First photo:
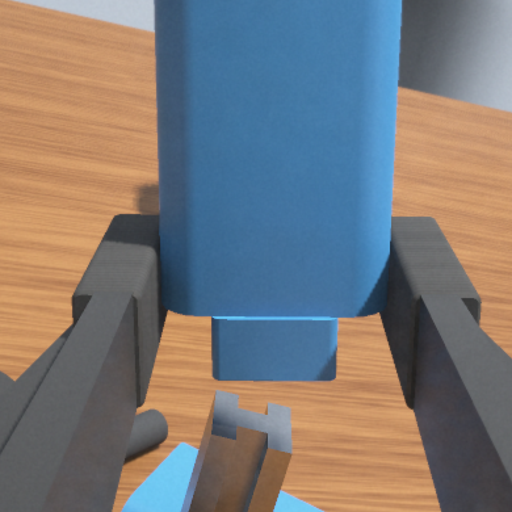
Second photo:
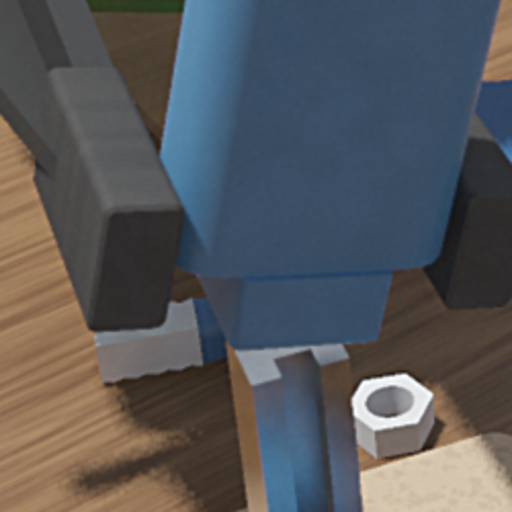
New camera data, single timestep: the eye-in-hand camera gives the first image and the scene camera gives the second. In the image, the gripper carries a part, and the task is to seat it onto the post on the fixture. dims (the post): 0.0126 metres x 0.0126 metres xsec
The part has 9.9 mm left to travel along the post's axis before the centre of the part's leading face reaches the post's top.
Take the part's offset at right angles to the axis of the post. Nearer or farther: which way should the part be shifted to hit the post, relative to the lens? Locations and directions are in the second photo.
Farther

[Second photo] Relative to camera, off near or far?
Near

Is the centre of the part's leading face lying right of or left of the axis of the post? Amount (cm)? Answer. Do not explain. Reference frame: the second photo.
0.04 cm right

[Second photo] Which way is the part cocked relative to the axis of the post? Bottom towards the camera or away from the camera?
Towards

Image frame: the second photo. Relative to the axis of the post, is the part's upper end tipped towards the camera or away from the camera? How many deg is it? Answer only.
2° away

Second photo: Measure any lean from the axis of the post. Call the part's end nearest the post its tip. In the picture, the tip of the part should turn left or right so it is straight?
right

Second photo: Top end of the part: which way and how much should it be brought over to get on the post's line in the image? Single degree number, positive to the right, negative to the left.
-15°
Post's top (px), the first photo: (252, 420)
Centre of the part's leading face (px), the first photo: (273, 352)
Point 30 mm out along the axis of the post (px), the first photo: (305, 248)
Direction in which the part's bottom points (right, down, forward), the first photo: [-0.01, 0.96, 0.27]
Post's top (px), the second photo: (286, 342)
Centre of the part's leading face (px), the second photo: (284, 302)
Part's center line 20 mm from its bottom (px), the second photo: (312, 163)
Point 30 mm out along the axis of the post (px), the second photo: (263, 145)
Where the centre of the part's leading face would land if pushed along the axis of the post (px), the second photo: (291, 365)
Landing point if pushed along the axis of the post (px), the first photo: (257, 405)

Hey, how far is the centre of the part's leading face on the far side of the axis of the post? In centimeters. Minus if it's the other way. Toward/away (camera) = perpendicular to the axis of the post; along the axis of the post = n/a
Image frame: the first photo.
0.47

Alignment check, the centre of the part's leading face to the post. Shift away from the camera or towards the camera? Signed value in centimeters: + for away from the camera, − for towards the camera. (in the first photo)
-0.47
